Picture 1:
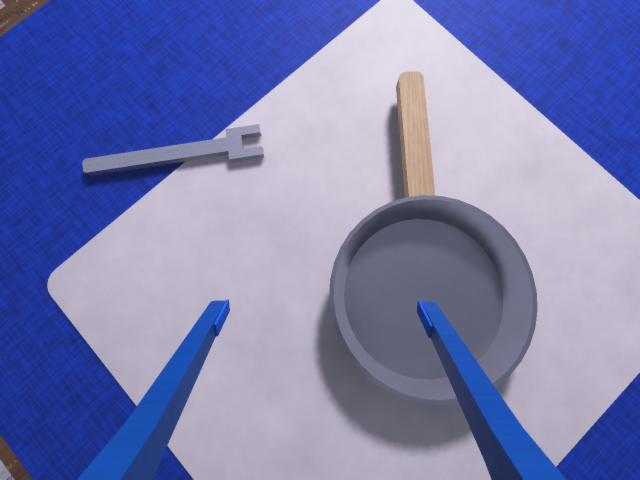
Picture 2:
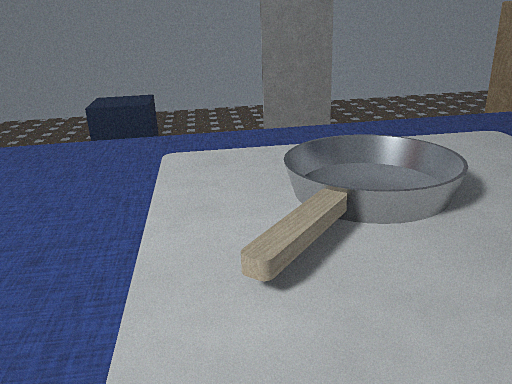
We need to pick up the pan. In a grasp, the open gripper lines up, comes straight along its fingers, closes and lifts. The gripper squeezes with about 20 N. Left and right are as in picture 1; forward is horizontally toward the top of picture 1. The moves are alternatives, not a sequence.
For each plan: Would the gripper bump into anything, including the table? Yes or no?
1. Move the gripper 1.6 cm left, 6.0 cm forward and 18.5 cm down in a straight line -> Yes
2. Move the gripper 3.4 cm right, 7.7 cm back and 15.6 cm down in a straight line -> No
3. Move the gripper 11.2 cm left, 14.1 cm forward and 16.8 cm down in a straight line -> No
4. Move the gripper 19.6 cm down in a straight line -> Yes
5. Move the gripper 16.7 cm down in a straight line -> No
